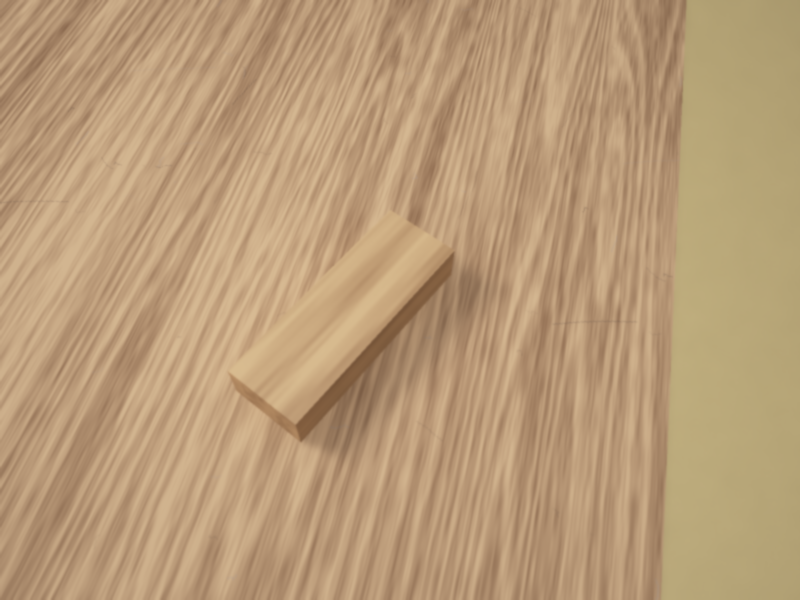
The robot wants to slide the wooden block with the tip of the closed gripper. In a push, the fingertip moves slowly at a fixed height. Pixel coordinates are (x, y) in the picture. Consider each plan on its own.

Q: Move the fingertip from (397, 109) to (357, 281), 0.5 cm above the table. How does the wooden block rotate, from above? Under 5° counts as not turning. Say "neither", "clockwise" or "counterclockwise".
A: clockwise

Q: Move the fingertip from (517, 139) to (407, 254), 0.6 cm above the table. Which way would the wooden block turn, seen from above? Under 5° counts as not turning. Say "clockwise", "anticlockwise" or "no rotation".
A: no rotation

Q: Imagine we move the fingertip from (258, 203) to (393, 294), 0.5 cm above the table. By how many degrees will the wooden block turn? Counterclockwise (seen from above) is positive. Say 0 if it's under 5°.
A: -33

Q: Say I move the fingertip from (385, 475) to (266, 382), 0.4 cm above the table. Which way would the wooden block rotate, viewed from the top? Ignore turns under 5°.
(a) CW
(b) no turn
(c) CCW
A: a

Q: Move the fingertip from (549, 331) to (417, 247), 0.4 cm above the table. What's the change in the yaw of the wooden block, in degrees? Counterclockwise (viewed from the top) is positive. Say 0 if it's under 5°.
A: 23

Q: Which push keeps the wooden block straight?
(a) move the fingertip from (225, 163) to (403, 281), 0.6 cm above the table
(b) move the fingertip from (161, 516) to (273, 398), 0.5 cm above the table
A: (b)
